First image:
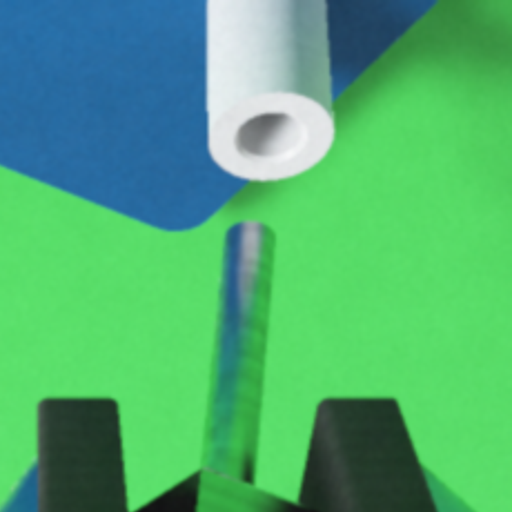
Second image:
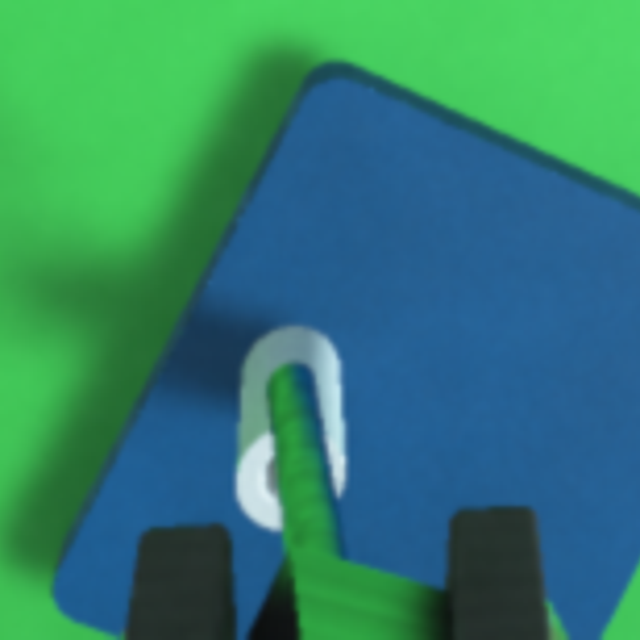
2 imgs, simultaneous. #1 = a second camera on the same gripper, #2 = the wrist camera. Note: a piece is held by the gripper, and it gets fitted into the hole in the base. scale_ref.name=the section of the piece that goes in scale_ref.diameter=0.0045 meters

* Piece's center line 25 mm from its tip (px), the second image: (325, 620)
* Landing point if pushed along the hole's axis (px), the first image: (249, 219)

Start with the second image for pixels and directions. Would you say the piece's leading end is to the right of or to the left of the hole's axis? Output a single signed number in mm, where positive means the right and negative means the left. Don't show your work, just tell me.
0
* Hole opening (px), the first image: (270, 138)

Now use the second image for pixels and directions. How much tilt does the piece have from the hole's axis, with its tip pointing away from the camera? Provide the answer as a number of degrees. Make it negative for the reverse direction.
0
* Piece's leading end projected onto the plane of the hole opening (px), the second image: (291, 371)
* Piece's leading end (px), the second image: (291, 386)
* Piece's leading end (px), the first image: (250, 237)

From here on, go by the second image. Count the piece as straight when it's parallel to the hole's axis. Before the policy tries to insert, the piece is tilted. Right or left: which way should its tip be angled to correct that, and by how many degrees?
Right, 6 degrees

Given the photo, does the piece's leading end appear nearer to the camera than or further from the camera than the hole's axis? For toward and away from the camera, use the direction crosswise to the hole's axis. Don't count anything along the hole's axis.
Nearer
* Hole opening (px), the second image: (290, 477)
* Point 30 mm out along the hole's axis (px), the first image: (281, 468)
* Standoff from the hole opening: 2 mm

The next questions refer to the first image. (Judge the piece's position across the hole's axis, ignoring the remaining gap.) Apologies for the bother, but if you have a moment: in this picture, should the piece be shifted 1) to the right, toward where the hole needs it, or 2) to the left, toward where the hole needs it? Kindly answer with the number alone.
1

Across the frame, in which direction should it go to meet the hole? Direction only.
right
